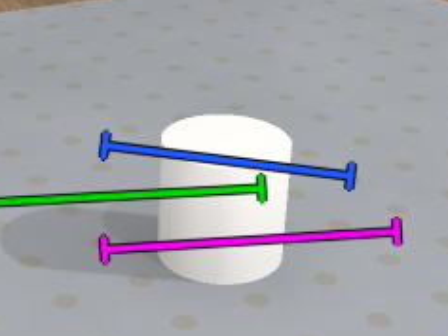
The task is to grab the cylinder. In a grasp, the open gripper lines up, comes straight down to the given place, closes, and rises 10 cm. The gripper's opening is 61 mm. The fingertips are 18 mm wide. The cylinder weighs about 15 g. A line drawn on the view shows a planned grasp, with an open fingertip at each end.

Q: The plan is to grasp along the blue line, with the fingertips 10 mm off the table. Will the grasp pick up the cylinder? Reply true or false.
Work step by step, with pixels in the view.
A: Open fingertips: (104, 145) and (350, 176)
Way in: clear.
Between the pads: nothing. They close 4 mm to the side of it.
Answer: false
